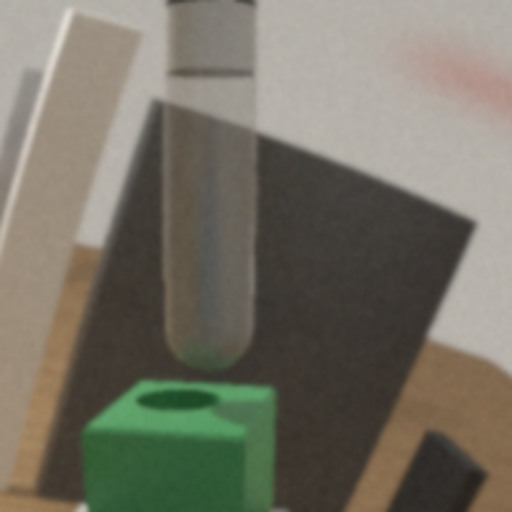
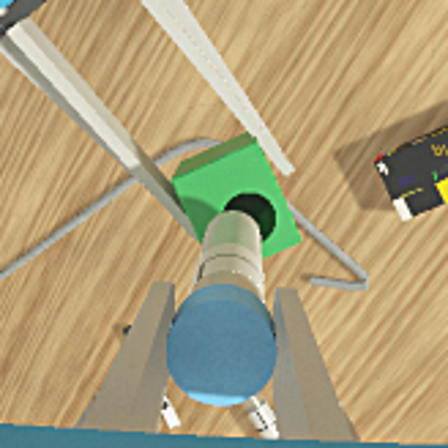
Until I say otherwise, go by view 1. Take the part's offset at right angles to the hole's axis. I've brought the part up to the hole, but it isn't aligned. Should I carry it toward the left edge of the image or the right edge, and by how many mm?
The left edge, 5.6 mm
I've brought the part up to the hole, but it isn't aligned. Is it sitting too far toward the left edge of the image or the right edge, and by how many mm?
The right edge, 5.6 mm
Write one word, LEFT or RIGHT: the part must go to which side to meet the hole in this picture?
LEFT
